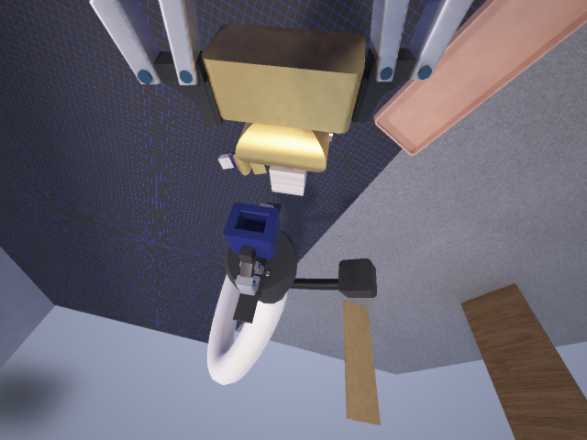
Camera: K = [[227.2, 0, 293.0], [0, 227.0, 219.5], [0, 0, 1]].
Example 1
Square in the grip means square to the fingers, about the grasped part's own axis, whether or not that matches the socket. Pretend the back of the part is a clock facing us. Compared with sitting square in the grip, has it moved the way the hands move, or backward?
It has moved the way the hands move, 12°.
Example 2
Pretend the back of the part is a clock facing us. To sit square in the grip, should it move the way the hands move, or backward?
It should move backward, 12°.
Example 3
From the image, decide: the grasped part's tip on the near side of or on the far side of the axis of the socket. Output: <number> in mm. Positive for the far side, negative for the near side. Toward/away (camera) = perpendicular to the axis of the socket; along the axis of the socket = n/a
7.8
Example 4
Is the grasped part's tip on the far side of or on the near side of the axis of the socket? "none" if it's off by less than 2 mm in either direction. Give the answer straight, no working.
far side
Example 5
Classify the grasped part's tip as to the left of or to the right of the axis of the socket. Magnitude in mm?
right, 31.1 mm
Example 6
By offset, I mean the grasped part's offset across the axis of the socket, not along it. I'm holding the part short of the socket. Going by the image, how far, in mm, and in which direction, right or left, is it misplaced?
31.1 mm, right
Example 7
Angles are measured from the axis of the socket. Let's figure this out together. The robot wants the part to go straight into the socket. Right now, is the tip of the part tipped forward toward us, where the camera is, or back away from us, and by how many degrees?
Back away from us, 2 degrees.
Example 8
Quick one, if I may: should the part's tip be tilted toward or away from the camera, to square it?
Toward
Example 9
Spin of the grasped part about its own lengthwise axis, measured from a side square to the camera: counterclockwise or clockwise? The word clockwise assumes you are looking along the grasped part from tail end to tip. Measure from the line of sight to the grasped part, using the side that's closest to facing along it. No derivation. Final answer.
clockwise
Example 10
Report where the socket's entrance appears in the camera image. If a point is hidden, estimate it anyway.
(251, 221)
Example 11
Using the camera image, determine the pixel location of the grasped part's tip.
(289, 185)
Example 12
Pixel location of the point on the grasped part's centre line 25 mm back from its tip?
(288, 160)
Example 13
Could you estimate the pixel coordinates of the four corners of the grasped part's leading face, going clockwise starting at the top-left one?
(277, 176), (305, 180), (302, 195), (273, 191)
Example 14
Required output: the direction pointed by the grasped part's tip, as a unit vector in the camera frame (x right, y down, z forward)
[0.00, 0.48, 0.88]
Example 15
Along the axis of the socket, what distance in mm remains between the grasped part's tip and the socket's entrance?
26.9 mm
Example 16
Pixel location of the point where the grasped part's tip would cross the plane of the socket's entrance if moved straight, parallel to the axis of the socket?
(289, 207)
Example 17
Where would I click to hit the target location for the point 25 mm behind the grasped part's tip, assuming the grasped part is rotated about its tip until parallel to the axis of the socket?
(289, 159)
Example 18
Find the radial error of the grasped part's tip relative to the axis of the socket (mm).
32.1 mm
